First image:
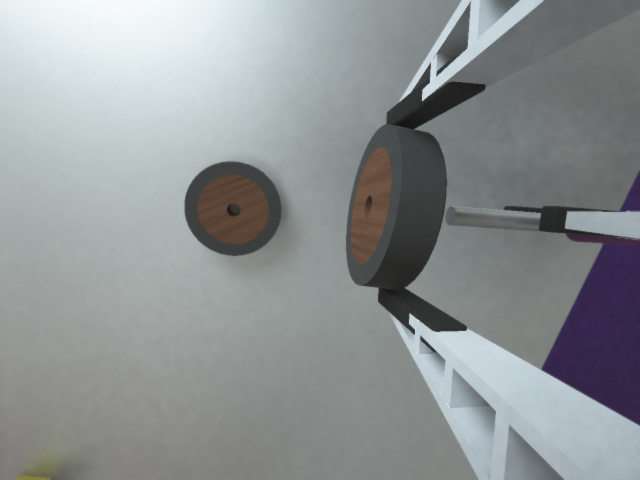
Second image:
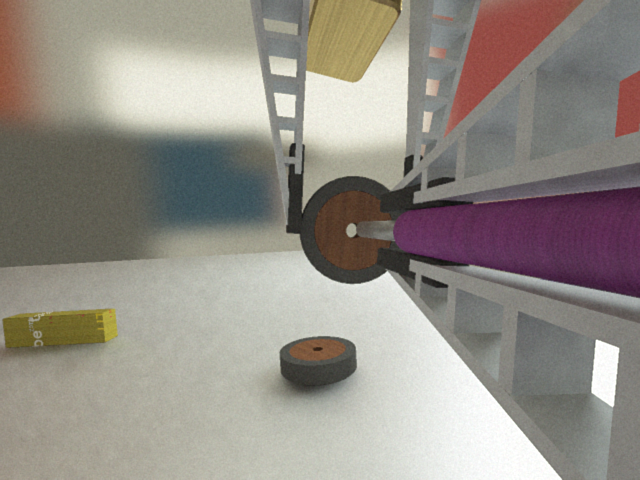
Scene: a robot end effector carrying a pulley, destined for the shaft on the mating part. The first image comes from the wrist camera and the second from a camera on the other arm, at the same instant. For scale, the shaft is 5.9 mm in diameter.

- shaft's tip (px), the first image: (450, 215)
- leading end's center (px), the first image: (405, 212)
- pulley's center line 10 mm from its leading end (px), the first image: (373, 207)
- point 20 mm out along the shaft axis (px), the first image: (387, 211)
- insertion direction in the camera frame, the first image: [0.99, 0.05, 0.15]
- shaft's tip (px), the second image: (363, 229)
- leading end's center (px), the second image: (354, 230)
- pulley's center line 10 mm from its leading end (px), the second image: (350, 230)
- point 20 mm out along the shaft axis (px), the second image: (350, 228)
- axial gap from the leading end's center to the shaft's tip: 0.0143 m
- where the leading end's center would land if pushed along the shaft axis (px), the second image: (363, 231)
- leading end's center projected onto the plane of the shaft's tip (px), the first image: (449, 215)
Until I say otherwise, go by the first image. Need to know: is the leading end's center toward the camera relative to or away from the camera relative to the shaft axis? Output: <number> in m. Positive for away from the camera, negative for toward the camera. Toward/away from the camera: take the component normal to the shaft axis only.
0.0007
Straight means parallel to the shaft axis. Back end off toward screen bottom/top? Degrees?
Toward screen top, 5°
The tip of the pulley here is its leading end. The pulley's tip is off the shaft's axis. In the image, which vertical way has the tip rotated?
Down
